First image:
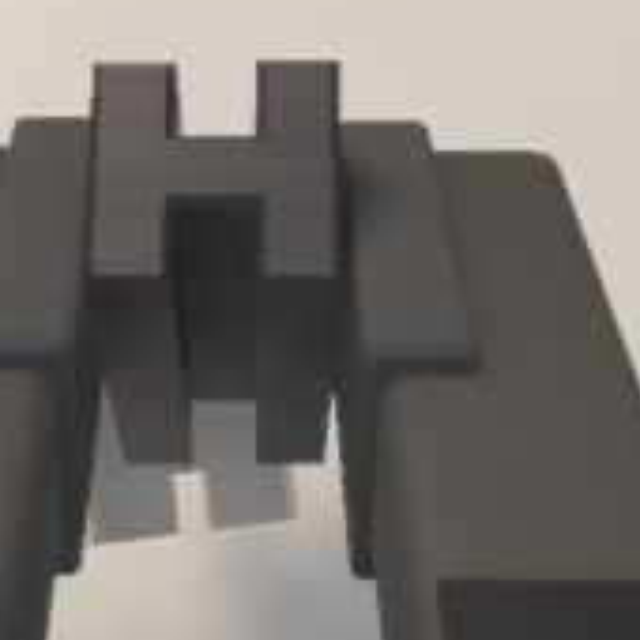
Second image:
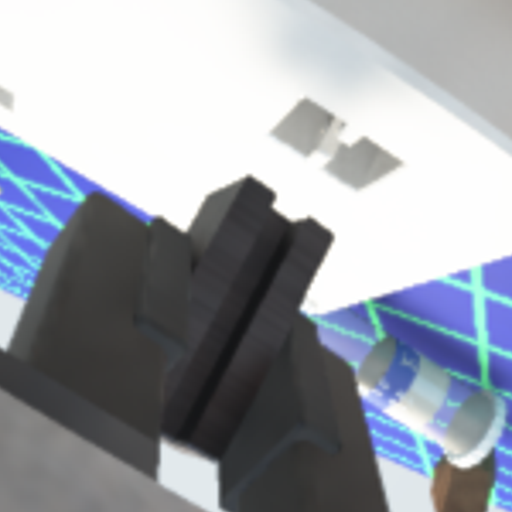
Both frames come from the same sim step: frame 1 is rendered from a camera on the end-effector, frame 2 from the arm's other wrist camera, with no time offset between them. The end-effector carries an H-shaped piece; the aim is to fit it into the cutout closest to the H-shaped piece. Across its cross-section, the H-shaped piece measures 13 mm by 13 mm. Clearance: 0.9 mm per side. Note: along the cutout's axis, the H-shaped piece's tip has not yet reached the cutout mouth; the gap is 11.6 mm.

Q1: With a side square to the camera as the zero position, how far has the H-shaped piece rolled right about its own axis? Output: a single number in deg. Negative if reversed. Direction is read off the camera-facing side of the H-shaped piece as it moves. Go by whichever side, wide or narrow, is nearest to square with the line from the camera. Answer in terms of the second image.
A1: 18
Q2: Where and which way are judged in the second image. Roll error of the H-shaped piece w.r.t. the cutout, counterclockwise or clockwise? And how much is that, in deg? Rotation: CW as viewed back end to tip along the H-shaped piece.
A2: Clockwise, 8°
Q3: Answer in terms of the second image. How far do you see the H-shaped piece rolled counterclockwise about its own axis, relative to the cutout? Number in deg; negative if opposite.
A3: -8
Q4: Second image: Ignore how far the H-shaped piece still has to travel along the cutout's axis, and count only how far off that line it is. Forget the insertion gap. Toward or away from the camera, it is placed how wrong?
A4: Too much toward the camera
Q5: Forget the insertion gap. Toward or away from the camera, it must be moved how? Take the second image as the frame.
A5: Away from the camera
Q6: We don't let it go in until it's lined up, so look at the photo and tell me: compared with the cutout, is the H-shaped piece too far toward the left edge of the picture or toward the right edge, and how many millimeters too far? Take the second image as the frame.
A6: Toward the left edge, 3.2 mm
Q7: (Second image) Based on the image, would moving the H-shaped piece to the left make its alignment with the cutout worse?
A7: Yes
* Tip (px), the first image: (225, 373)
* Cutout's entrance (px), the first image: (184, 433)
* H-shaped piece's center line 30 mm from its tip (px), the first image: (214, 169)
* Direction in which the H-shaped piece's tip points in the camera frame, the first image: [0.02, 0.40, 0.92]
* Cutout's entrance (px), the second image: (332, 149)
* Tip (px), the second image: (271, 210)
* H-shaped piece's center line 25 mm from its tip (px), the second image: (173, 392)
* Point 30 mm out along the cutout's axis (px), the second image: (224, 356)
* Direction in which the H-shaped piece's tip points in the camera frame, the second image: [0.46, -0.87, 0.19]
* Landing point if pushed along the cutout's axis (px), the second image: (311, 135)
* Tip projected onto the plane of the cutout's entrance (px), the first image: (228, 428)
